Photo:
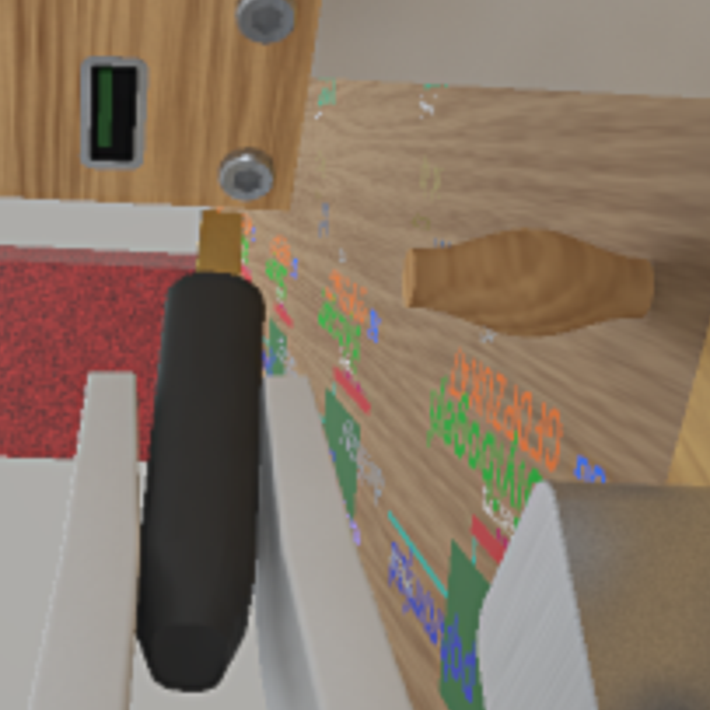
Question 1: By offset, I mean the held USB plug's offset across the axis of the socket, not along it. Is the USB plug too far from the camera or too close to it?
Too far from the camera, by 10 mm.

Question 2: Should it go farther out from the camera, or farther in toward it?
Farther in toward the camera, 10 mm.

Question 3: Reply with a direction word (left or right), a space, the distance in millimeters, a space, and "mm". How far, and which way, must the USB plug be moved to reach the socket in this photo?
left 11 mm

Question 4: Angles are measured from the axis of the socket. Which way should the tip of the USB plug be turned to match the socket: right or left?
Left

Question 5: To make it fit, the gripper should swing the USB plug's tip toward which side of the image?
Left
